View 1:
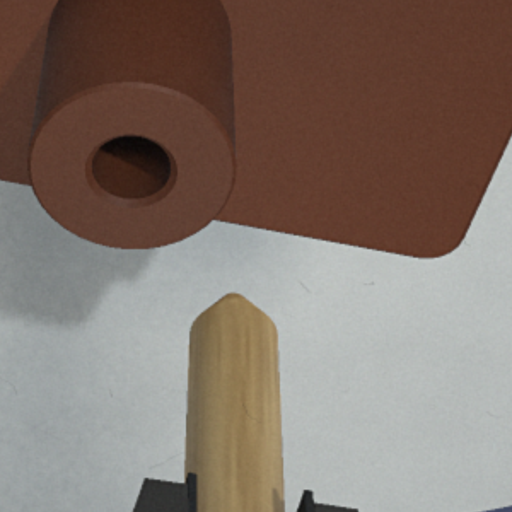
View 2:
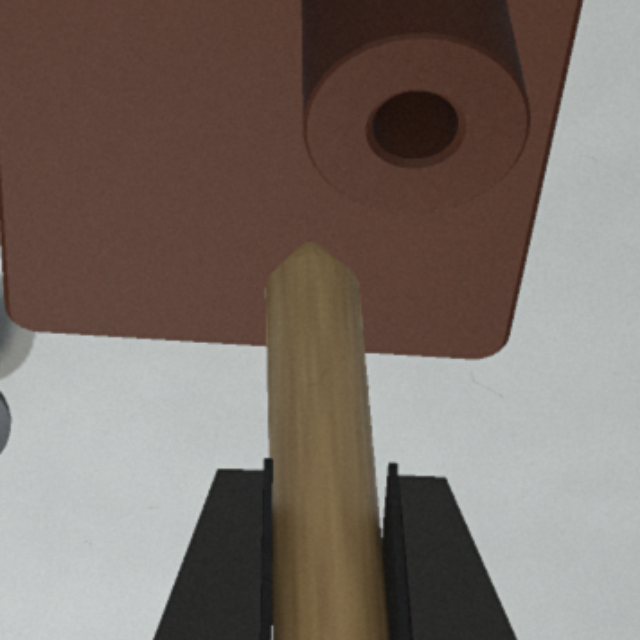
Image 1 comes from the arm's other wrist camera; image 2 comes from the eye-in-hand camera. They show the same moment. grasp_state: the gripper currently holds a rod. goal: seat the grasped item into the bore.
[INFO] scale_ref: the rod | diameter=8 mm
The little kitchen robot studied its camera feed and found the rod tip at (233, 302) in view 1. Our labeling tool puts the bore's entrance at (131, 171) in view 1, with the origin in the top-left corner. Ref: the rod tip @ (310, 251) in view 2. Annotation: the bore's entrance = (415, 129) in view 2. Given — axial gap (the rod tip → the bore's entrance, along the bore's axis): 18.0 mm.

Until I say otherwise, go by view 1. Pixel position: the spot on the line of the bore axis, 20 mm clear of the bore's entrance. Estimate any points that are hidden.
(123, 301)

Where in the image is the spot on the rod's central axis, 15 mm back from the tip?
(233, 417)

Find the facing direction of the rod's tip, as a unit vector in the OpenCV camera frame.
[0.11, -0.57, 0.81]

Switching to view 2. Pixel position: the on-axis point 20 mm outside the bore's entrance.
(431, 268)

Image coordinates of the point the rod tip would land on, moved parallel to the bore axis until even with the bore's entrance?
(308, 129)

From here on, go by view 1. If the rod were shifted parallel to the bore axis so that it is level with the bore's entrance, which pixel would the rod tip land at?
(229, 185)

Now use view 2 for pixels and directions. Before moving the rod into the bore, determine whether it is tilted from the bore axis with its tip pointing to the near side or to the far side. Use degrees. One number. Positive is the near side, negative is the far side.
+2

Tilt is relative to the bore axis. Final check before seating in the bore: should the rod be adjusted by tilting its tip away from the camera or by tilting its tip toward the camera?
It should be adjusted by tilting its tip 2° away from the camera.

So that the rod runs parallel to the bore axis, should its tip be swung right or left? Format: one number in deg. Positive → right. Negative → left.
+1
